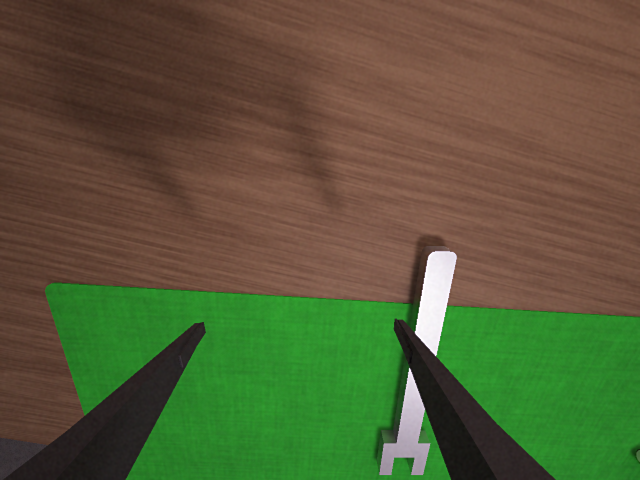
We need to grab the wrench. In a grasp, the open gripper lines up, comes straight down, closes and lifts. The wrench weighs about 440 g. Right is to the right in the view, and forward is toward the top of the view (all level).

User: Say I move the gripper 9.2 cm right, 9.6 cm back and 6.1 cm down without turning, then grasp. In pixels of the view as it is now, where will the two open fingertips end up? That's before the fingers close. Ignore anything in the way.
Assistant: (366, 376) and (472, 374)

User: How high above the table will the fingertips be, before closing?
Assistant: 0.6 cm

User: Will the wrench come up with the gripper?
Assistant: Yes.

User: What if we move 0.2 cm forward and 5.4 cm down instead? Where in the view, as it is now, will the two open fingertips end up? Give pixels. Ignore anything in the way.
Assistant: (239, 272) and (370, 270)

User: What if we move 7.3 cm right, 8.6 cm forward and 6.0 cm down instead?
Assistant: (352, 138) and (501, 135)

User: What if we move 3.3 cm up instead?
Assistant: (161, 391) and (422, 387)
